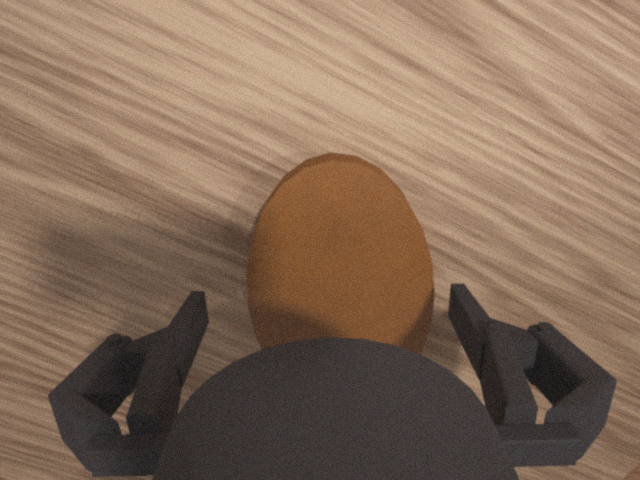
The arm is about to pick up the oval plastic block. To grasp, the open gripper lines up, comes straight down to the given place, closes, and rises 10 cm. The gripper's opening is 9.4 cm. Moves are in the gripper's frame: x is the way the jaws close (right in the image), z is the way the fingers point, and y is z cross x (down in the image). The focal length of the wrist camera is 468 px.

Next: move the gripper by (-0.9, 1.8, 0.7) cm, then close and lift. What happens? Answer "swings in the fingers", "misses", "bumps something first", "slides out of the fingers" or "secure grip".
misses
